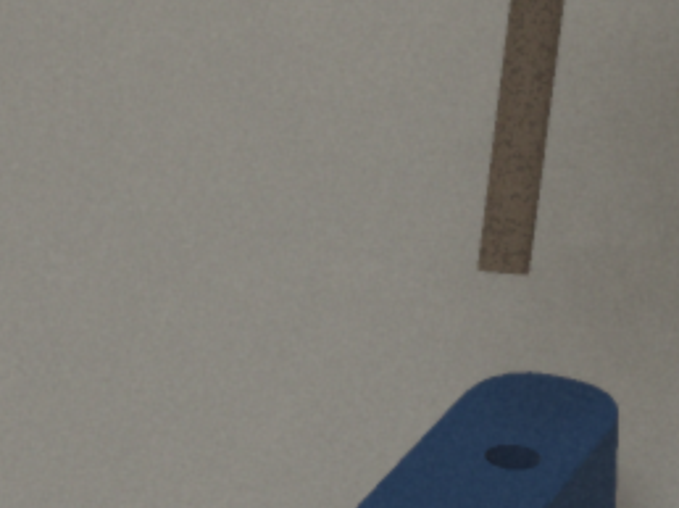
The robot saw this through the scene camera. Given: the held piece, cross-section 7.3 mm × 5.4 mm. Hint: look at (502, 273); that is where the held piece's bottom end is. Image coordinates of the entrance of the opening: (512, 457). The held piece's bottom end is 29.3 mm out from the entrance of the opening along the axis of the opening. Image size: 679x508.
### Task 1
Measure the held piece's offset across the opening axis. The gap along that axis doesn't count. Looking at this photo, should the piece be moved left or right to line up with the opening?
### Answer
It should be moved right.

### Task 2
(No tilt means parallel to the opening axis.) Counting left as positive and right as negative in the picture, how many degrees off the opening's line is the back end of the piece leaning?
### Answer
-8.0°

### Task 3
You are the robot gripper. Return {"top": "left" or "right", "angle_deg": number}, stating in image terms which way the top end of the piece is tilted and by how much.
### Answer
{"top": "right", "angle_deg": 8.0}

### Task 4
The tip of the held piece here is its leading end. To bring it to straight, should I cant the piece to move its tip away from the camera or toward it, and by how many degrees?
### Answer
Tip away from the camera, 28.0°

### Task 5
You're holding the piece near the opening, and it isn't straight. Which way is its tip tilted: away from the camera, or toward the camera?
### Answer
toward

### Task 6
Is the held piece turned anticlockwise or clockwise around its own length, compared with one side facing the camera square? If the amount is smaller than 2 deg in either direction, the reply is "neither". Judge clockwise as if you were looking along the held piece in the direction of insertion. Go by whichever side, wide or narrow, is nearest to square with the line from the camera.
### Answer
clockwise

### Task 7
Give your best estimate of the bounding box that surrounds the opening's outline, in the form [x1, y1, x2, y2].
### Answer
[484, 444, 540, 470]

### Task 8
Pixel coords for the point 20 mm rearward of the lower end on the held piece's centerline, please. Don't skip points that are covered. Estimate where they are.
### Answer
(522, 119)

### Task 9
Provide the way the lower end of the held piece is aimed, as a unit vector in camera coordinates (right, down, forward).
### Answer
[-0.09, 0.98, 0.20]

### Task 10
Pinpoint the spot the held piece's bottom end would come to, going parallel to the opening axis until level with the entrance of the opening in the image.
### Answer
(505, 456)
